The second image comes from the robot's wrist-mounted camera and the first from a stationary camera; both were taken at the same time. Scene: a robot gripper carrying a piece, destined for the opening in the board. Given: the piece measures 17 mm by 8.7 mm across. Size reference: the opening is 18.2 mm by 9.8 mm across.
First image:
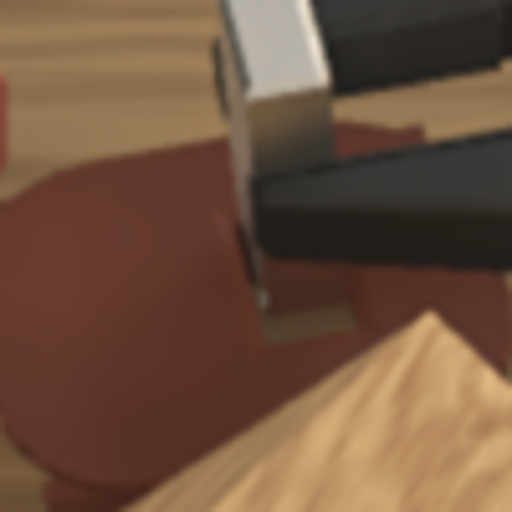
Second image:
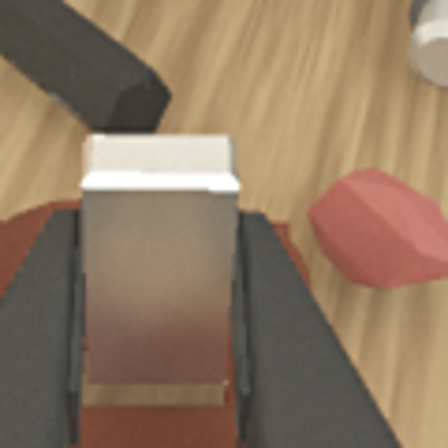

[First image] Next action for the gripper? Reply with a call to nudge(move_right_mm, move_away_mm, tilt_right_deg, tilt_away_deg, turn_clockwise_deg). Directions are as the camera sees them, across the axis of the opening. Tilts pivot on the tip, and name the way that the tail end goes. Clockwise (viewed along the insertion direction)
nudge(0.0, -0.4, 0, 0, 0)
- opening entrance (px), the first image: (294, 269)
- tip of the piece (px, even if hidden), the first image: (293, 259)
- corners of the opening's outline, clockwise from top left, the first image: (233, 217), (323, 201), (357, 323), (265, 340)
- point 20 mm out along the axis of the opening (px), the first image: (282, 137)
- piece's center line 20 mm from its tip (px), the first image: (280, 126)
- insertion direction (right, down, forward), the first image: [0.00, 0.65, 0.76]
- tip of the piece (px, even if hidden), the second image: (156, 364)
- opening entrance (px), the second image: (153, 370)
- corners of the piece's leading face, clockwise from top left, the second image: (97, 344), (215, 345), (216, 384), (96, 383)
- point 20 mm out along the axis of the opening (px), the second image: (155, 256)
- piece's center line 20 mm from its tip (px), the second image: (158, 248)
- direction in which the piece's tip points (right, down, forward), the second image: [-0.03, 0.71, 0.70]
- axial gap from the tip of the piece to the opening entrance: 1 mm
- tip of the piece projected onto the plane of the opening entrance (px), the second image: (156, 370)
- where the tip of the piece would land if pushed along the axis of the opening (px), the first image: (294, 267)
